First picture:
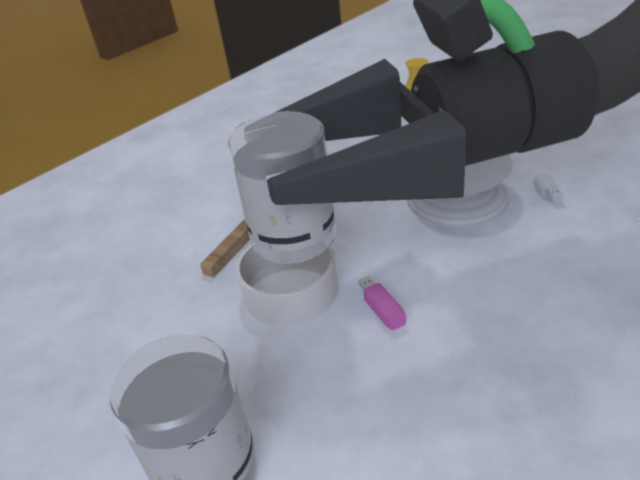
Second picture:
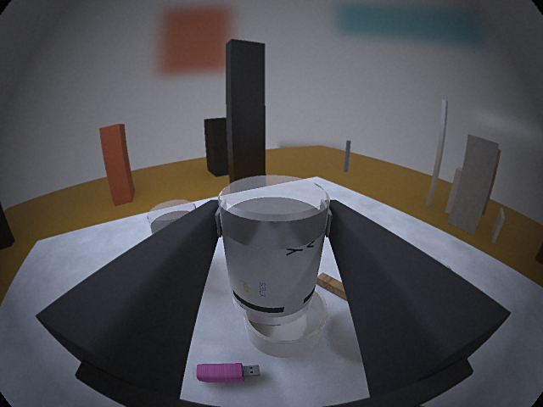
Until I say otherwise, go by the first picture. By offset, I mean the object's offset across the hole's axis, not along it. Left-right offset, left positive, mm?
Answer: -9 mm
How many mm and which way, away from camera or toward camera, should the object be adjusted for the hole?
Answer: 9 mm away from the camera.
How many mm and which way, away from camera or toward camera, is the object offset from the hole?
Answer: 9 mm toward the camera.
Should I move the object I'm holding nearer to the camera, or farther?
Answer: I should move it farther.
